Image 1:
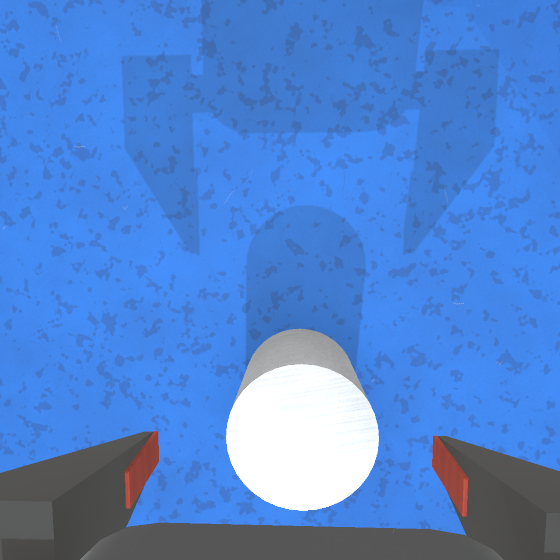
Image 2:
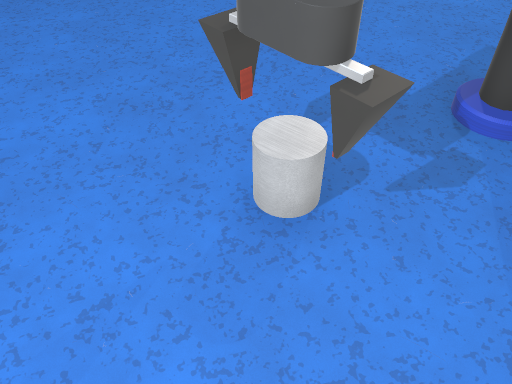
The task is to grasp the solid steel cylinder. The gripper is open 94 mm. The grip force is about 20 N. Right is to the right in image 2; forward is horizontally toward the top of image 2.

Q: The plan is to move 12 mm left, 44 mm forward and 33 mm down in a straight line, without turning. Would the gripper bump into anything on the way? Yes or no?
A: Yes
